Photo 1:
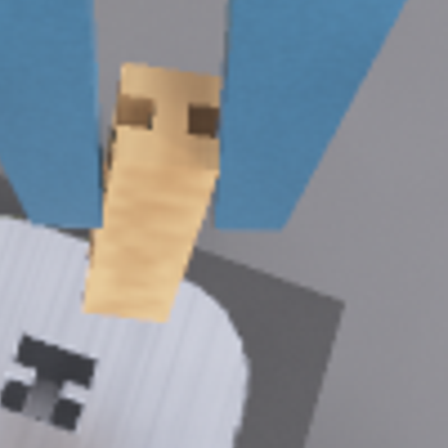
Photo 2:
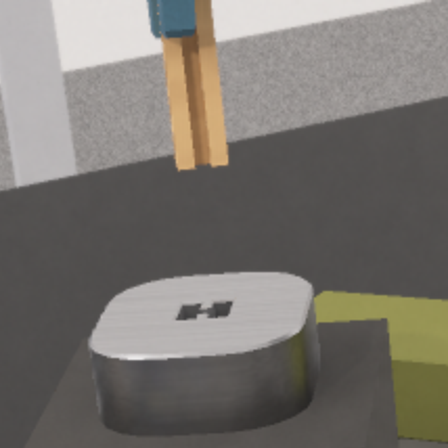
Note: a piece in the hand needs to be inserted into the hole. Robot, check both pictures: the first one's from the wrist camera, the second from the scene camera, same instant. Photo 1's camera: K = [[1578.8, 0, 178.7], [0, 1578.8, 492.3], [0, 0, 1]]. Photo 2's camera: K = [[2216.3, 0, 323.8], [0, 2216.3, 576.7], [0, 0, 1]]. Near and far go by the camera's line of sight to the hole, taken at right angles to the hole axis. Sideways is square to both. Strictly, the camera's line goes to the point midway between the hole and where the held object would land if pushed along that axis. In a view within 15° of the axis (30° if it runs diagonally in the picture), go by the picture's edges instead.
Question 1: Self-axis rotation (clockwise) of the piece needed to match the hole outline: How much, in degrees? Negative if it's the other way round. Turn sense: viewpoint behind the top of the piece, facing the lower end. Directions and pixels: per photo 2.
12

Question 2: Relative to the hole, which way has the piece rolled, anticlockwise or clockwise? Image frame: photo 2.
Anticlockwise

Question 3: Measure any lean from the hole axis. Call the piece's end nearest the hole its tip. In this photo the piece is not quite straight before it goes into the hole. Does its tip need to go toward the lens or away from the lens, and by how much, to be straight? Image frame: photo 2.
Away from the lens, 4°

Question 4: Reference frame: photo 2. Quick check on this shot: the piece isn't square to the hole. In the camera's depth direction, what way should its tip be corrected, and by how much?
Away from the camera, 4°

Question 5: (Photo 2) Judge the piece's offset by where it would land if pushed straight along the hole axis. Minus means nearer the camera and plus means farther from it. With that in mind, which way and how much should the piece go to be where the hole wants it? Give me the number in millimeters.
+4.1 mm

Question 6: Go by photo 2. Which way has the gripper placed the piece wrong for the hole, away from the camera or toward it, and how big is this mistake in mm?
Toward the camera, 4.1 mm.
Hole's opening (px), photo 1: x=49, y=381
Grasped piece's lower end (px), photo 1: x=128, y=278
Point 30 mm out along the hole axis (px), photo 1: x=88, y=278
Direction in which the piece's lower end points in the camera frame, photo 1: [-0.14, 0.27, 0.95]
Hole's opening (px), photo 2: x=204, y=309
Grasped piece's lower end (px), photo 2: x=201, y=162
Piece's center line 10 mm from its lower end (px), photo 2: x=194, y=99
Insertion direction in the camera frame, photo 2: [0.10, 0.90, 0.42]
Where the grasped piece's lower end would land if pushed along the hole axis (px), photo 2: x=220, y=315
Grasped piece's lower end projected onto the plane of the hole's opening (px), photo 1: x=88, y=365

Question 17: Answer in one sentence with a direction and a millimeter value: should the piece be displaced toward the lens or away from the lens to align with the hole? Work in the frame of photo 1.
It should be displaced 3.5 mm toward the lens.

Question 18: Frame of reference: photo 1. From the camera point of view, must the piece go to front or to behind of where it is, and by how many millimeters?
To front, 3.5 mm

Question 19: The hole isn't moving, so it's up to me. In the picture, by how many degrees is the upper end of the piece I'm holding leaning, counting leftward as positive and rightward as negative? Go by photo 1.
4°

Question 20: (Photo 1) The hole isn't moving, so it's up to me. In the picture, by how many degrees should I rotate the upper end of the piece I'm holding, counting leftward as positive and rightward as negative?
-4°
